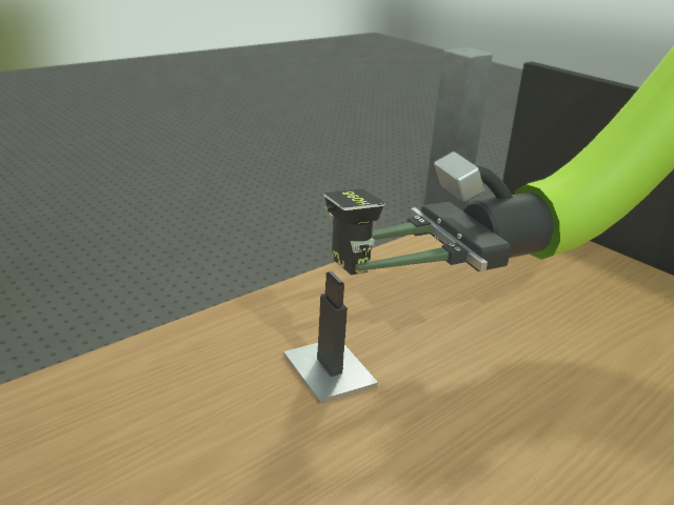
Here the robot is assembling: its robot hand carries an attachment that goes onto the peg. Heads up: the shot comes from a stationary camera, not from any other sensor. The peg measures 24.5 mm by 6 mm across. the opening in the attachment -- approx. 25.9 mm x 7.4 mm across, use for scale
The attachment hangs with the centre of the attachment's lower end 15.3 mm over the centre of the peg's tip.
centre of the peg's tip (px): [335, 276]
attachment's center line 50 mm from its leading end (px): [353, 212]
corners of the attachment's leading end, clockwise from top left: [333, 259], [349, 257], [367, 272], [350, 275]
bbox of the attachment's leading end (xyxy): [333, 257, 367, 275]
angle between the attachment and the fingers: 88.7 degrees
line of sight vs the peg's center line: 60.3 degrees
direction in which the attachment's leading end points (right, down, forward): [-0.04, 0.92, 0.39]
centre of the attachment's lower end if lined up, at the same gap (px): [336, 262]
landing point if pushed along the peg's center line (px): [349, 281]
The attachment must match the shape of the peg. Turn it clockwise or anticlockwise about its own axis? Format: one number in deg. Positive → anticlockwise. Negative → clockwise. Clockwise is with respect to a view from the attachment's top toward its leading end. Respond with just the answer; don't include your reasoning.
2.4
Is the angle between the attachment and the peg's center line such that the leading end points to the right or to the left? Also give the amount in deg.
right, 1.1 degrees
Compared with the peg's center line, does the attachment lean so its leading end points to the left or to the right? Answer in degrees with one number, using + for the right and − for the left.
1.1
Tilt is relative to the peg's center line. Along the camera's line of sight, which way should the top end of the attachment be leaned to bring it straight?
Toward the camera
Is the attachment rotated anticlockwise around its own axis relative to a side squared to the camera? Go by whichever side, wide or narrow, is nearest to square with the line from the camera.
yes
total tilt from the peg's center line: 4.9 degrees
